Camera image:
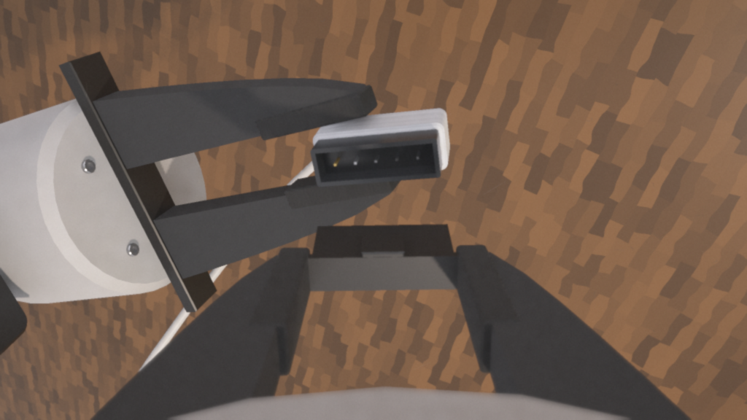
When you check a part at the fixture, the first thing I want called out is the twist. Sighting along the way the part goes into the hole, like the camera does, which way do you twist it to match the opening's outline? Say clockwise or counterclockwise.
counterclockwise

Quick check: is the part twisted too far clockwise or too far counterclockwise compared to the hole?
clockwise

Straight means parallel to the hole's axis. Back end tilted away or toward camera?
toward

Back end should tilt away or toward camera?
away

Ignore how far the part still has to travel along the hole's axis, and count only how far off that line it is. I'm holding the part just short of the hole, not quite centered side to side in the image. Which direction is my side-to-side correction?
Leftward.

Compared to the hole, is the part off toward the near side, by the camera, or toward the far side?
Toward the far side, 9.6 mm.

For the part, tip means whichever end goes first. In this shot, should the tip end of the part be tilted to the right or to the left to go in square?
It should be tilted to the right.
